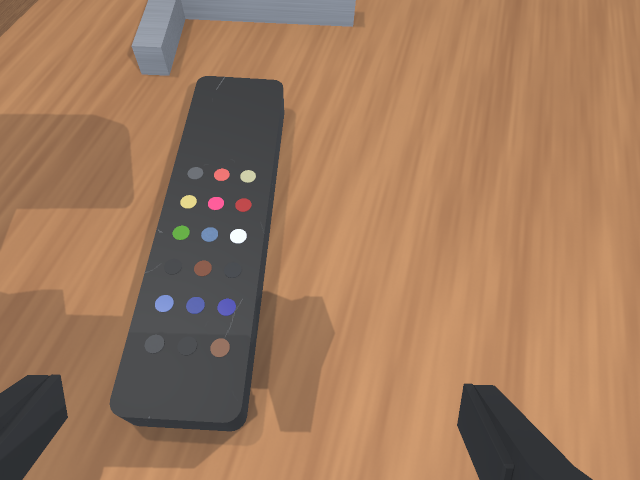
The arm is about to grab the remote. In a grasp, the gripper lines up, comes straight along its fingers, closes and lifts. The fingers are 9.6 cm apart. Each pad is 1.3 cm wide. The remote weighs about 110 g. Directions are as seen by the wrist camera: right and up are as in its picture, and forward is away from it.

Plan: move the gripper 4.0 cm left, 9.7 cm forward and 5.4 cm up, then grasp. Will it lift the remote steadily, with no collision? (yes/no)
yes

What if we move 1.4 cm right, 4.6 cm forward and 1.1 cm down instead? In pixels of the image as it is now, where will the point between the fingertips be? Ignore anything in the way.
(321, 386)
